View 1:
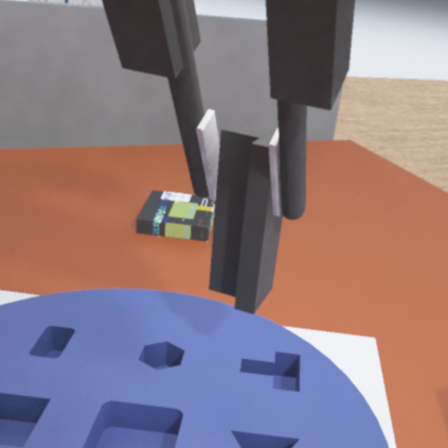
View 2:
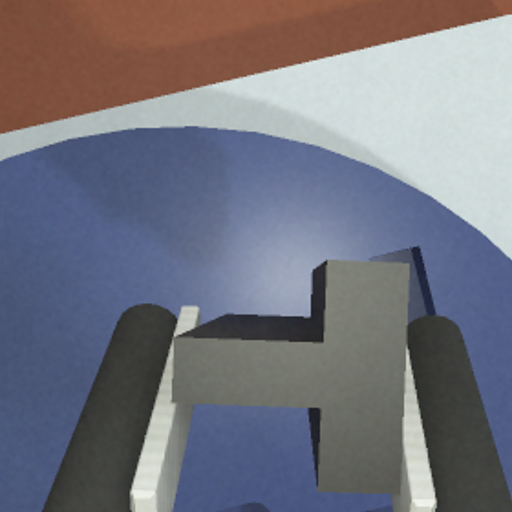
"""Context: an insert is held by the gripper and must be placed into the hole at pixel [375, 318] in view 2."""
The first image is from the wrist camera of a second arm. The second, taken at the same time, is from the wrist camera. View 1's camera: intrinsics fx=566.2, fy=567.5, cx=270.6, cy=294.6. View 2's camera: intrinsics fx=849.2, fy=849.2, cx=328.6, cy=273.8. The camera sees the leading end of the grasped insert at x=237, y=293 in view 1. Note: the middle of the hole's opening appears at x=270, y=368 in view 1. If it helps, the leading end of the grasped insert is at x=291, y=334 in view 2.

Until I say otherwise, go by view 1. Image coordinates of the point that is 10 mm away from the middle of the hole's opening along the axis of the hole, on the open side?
x=273, y=351

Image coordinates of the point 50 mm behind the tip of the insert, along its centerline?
x=249, y=184

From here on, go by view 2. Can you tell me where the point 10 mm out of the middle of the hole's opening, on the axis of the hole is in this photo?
x=379, y=320

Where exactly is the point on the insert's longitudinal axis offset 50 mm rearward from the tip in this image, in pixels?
x=290, y=357

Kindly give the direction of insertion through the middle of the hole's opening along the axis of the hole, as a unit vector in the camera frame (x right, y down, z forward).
[-0.04, 0.01, 1.00]

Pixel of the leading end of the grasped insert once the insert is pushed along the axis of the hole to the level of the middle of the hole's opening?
x=292, y=325

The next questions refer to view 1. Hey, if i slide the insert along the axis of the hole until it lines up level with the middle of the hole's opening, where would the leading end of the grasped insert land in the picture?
x=230, y=359

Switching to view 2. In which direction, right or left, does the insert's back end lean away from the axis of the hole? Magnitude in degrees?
0°

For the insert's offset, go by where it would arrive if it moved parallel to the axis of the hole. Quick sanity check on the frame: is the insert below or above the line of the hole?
Below

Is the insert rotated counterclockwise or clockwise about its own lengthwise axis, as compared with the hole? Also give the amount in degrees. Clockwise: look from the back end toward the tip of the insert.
Clockwise, 16°
